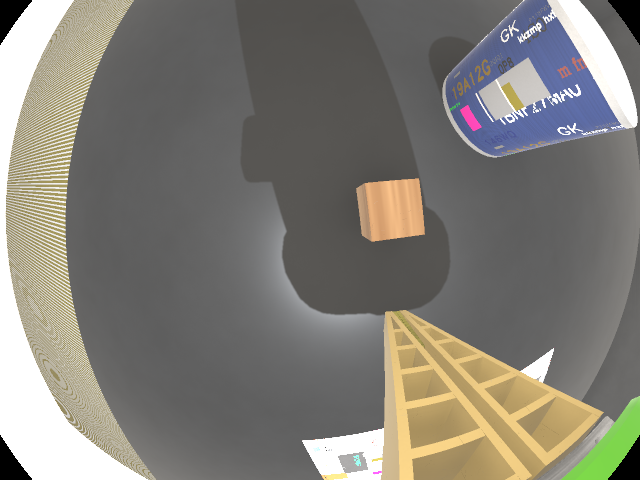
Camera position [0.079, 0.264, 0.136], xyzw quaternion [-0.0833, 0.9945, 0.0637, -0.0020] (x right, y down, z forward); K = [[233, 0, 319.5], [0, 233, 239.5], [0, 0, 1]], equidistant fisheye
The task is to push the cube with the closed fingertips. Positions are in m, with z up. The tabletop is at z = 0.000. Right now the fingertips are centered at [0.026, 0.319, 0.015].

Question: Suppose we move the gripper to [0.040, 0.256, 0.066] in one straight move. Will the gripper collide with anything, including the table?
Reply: No

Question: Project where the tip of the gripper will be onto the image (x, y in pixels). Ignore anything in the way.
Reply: [443, 210]

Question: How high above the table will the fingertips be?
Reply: 0.066 m

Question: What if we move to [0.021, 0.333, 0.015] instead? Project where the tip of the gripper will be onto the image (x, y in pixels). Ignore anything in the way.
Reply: [395, 340]

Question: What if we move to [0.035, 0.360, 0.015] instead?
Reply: [364, 373]
